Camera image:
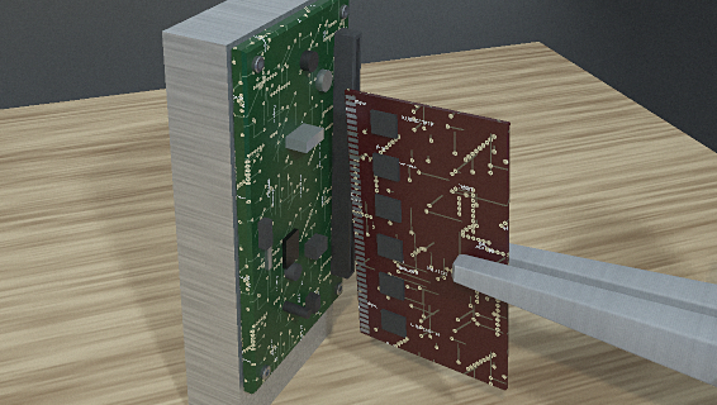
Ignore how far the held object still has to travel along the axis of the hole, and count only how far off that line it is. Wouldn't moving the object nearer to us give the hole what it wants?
No
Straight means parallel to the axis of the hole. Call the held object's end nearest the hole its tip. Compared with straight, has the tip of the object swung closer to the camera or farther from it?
farther
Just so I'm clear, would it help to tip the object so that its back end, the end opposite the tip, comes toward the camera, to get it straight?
No
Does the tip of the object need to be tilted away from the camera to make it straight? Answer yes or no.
no
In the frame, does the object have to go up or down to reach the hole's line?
It has to go up in the frame.
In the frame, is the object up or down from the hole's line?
It's down from the line in the frame.
